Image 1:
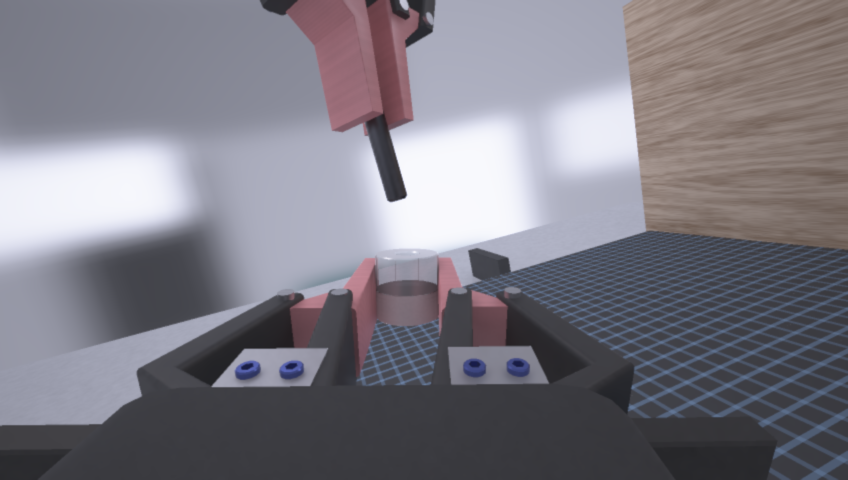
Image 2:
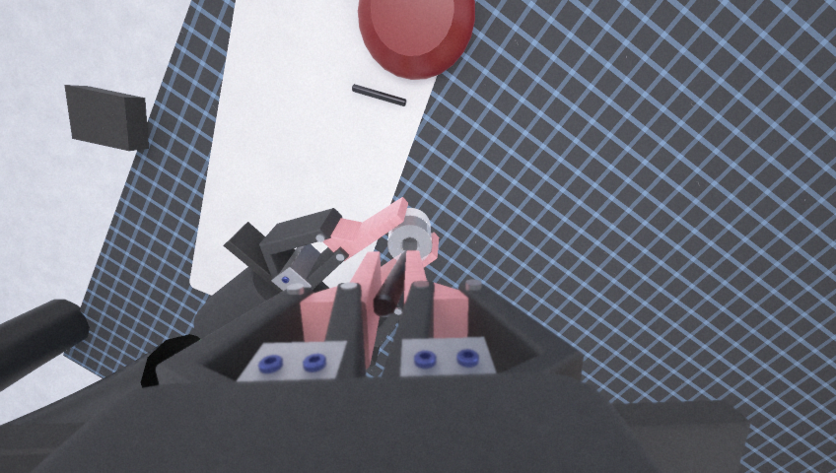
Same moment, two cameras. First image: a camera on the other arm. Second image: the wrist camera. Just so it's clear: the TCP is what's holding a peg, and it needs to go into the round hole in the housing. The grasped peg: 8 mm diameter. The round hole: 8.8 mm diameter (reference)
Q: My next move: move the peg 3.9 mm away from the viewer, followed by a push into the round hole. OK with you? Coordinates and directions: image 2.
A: No. Swing the peg's back end 8 degrees to the right and 13 degrees away from the viewer, pivoting on its tip. Then make that move, and slide it straight in.

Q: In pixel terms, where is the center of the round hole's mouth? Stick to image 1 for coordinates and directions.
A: (407, 253)

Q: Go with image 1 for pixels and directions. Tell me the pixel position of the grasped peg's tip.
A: (398, 200)

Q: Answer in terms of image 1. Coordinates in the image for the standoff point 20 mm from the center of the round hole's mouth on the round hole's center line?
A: (406, 199)

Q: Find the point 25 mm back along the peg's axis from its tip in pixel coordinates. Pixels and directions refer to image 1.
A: (379, 134)

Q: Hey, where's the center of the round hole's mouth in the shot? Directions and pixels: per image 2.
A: (409, 245)

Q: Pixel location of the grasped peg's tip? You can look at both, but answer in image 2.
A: (409, 257)

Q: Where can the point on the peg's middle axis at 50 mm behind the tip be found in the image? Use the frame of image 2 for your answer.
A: (387, 297)

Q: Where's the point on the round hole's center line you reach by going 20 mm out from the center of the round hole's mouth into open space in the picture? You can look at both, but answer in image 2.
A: (409, 265)

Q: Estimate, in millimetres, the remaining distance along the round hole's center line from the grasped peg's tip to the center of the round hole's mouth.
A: 19.5 mm

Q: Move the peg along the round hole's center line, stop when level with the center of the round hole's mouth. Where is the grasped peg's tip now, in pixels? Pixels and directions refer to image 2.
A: (409, 239)

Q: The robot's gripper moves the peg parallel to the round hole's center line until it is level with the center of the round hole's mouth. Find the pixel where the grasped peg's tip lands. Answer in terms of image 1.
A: (399, 252)
